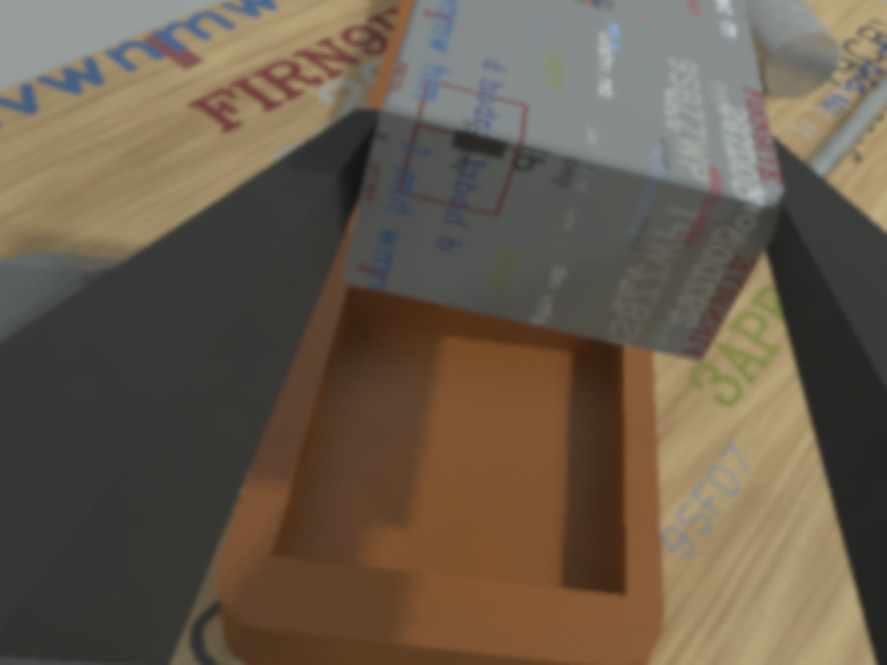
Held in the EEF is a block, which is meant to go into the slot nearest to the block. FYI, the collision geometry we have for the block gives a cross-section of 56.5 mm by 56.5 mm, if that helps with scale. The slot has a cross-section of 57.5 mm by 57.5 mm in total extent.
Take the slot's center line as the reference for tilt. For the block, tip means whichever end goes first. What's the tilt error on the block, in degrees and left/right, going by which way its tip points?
8° left

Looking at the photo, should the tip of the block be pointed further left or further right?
It should be pointed further right.

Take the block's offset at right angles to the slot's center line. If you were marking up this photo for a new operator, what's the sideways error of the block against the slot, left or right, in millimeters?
Right, 4.8 mm

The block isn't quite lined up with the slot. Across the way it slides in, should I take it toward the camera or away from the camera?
toward

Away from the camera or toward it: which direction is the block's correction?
Toward the camera.
